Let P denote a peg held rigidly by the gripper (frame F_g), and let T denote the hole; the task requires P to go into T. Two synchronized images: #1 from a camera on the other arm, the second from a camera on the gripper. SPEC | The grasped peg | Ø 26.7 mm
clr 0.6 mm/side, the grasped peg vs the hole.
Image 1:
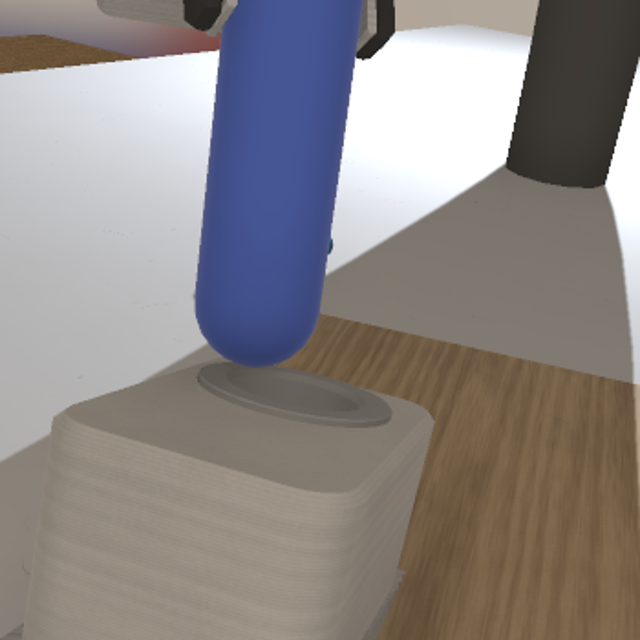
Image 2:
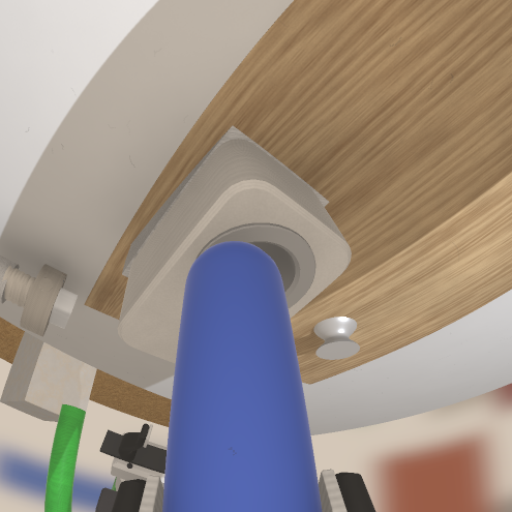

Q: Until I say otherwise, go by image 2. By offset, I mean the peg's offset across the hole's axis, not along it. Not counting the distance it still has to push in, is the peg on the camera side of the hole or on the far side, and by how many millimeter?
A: On the camera side, 11.0 mm.
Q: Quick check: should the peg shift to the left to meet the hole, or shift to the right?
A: It should shift to the right.
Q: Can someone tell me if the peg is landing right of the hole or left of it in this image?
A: It's landing left of it.
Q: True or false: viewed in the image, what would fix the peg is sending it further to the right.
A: True
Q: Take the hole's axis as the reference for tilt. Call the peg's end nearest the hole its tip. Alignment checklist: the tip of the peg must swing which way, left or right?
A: left
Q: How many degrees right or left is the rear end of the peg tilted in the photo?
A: 4° left.
